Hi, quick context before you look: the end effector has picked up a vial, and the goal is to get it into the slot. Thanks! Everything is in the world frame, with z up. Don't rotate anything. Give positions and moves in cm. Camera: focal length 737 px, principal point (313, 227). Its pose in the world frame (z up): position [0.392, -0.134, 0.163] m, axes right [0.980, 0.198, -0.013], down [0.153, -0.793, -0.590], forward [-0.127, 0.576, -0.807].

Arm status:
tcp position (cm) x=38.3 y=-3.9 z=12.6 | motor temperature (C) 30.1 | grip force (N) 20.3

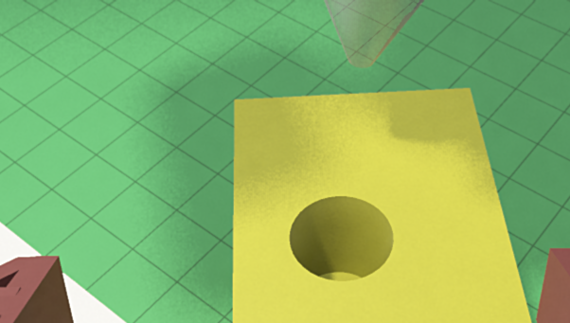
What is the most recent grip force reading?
20.3 N
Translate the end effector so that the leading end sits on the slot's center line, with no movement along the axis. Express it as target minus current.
x=0.0 y=-1.8 z=0.0
